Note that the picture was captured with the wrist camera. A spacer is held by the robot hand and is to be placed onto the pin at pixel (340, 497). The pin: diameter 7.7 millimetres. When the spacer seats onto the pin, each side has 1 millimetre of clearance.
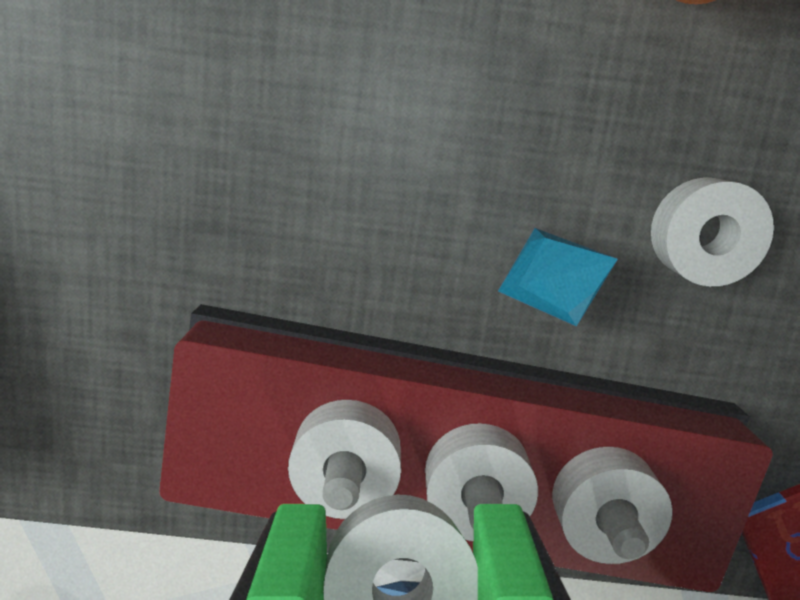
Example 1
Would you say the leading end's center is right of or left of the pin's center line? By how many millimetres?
right, 12 mm
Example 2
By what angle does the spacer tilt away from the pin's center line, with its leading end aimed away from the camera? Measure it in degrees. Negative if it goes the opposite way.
20
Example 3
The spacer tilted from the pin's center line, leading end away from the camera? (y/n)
yes
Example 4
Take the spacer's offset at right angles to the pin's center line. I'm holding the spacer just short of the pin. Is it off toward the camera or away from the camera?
It's off toward the camera.
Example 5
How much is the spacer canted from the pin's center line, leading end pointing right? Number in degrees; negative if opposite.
-3
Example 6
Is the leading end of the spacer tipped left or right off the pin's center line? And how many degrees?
left, 3°
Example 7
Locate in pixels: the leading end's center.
(397, 566)
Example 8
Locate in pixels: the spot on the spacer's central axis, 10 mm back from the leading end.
(402, 588)
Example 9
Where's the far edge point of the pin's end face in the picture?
(339, 508)
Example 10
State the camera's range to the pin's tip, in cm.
14.0 cm
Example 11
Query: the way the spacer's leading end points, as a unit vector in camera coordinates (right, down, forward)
[-0.09, 0.06, 0.99]
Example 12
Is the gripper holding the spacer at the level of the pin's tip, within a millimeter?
no
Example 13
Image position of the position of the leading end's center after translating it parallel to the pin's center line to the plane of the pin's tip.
(397, 494)
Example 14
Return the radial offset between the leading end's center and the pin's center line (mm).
12 mm
